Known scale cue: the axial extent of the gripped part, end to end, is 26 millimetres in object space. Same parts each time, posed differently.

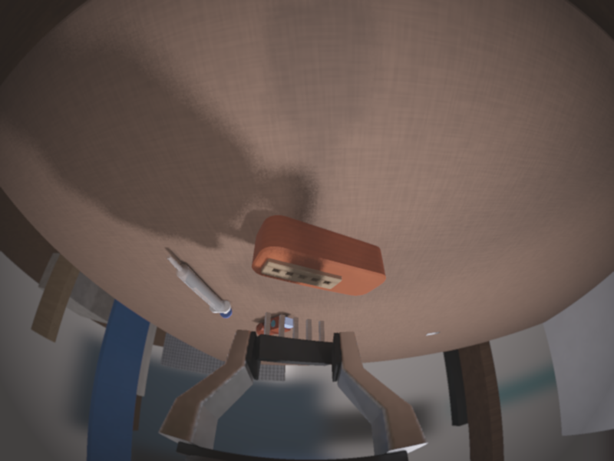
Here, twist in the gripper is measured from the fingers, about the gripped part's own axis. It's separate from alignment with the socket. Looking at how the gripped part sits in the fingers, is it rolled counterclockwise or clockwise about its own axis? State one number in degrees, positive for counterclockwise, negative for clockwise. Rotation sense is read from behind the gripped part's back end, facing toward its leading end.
-27
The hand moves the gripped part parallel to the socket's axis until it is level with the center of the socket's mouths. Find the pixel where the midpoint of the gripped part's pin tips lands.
[296, 282]

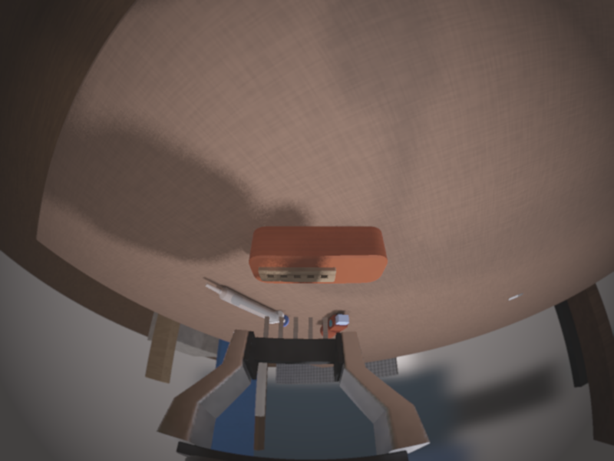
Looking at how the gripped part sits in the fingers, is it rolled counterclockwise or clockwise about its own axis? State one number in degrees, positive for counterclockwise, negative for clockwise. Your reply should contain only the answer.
0
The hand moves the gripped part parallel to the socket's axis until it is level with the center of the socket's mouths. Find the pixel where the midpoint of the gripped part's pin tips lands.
[297, 277]

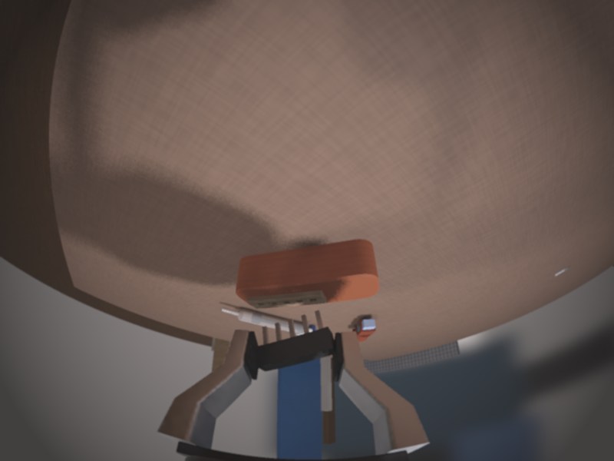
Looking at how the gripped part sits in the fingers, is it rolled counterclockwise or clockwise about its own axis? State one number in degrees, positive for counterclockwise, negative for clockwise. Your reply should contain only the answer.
19
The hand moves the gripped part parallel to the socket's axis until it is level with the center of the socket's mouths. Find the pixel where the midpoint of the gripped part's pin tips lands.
[290, 302]

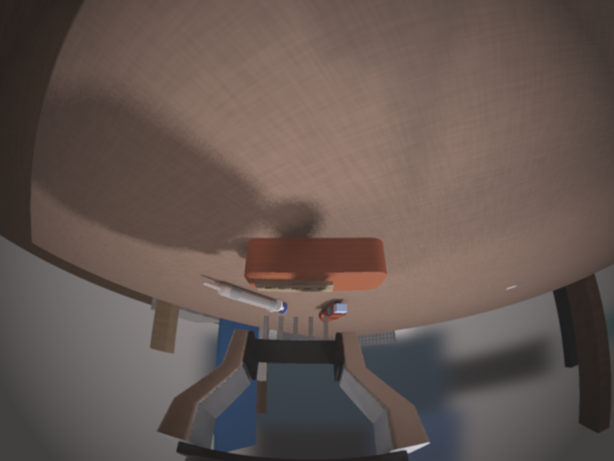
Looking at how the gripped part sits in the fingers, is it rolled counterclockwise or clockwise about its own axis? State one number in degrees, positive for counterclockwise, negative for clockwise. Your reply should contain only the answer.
0
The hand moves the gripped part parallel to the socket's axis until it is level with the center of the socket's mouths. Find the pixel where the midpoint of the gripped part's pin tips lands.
[296, 285]

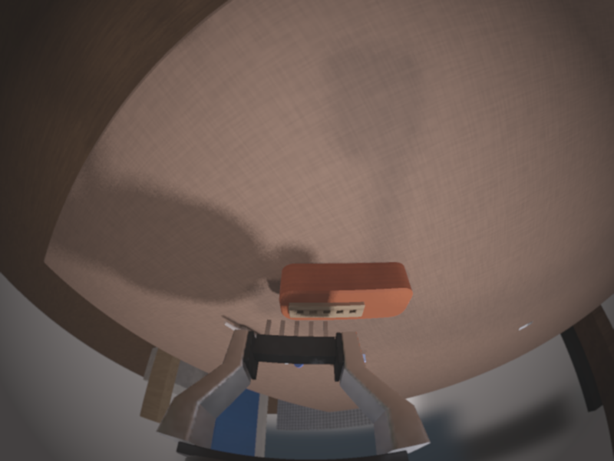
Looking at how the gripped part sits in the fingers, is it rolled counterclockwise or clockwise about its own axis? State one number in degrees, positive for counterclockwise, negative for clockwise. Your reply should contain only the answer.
0
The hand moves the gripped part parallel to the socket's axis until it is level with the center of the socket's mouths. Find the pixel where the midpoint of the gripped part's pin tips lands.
[297, 308]

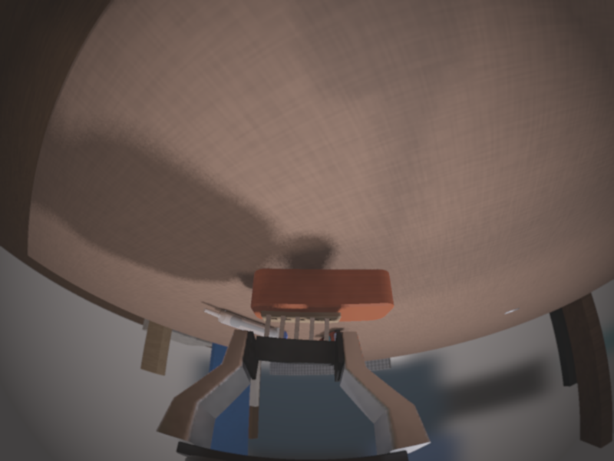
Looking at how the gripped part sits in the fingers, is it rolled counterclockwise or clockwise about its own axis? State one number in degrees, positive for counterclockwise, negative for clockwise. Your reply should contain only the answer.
0
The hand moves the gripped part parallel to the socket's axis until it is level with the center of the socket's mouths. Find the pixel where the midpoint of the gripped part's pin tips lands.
[297, 315]

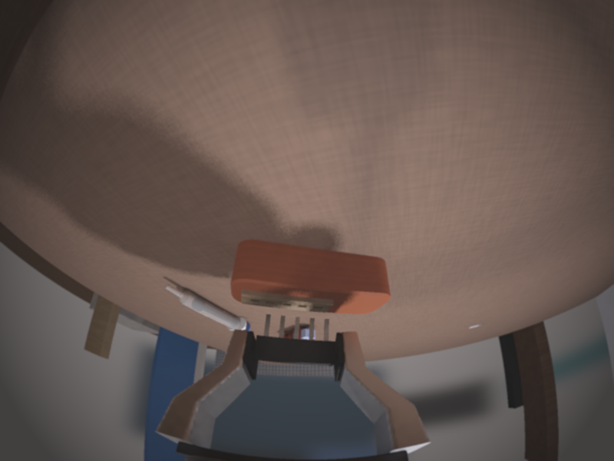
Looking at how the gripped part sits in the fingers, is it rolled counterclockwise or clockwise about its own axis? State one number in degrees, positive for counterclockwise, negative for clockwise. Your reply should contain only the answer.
-5
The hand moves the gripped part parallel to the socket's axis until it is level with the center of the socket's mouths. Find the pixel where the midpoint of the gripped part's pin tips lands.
[297, 313]

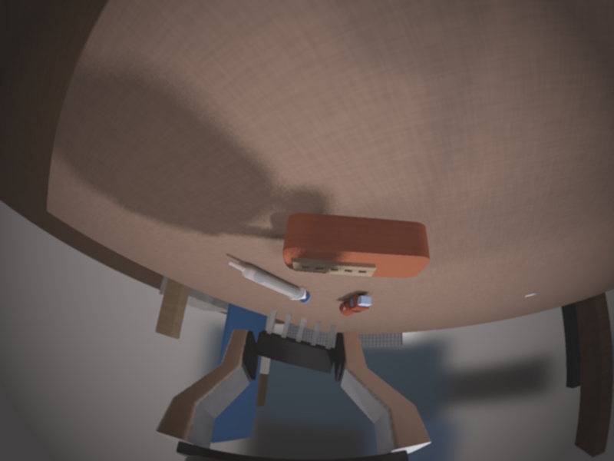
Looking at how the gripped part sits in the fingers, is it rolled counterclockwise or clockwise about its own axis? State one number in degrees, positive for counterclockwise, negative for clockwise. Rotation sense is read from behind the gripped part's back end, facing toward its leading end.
3
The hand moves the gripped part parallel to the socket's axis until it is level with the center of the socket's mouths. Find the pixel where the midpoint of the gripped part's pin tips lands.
[309, 268]
